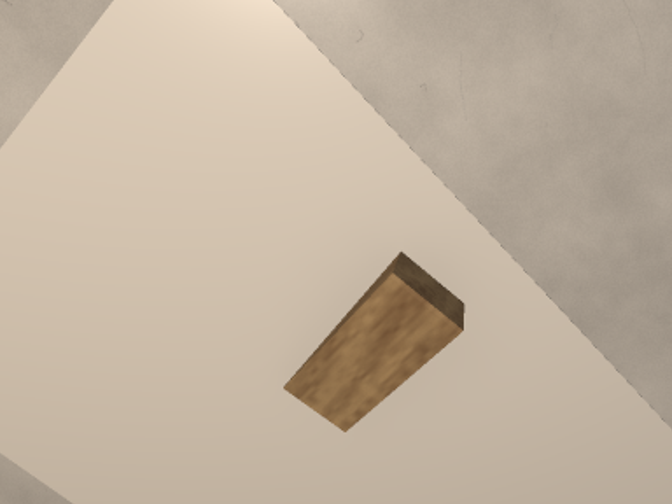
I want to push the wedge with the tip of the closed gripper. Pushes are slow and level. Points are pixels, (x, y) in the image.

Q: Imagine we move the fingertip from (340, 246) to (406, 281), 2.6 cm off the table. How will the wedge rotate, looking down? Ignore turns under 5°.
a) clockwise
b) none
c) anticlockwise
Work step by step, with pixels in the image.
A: In the image, it goes mostly right.
The center of mass is at (385, 336). Projected to the push's height, it's at (380, 351).
The push's line passes above the center of mass.
Pushing right, above the center of mass, turns it clockwise.
Answer: a
